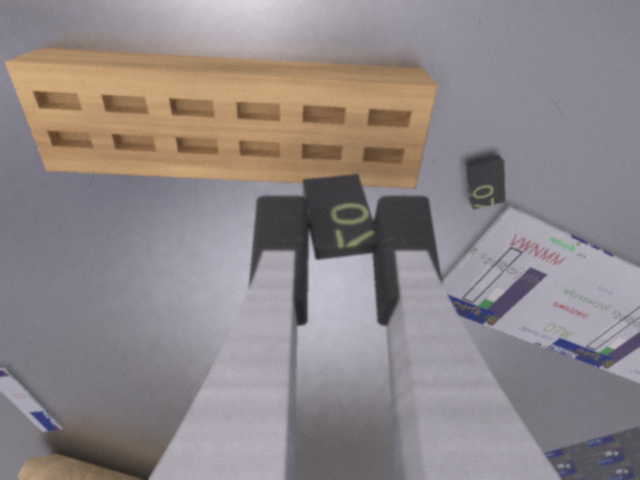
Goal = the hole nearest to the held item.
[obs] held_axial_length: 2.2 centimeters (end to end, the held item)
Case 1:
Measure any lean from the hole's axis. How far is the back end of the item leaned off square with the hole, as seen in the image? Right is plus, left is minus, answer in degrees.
9°

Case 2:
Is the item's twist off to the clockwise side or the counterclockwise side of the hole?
counterclockwise

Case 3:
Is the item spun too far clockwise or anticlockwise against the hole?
anticlockwise

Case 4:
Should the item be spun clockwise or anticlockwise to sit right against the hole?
clockwise

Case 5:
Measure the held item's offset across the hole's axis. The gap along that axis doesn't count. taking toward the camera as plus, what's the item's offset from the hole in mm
-1.2 mm

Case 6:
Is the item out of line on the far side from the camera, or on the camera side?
On the far side from the camera, 1.2 mm.

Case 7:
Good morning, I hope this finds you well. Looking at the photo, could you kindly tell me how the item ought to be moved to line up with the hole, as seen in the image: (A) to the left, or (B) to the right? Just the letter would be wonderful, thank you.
A

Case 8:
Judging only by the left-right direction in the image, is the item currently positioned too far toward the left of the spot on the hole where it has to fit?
No

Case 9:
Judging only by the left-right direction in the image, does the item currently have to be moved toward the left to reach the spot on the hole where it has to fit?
Yes

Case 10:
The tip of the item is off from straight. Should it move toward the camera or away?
away
